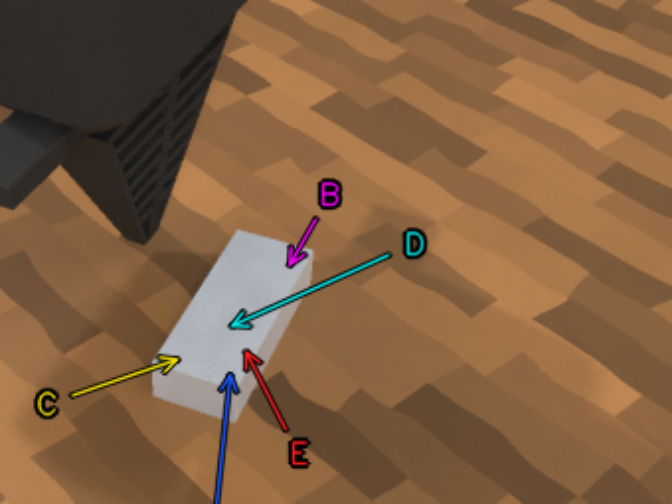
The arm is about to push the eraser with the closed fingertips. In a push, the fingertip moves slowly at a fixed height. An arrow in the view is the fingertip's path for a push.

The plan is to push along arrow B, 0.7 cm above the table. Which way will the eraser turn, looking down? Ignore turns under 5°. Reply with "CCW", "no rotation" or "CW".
no rotation
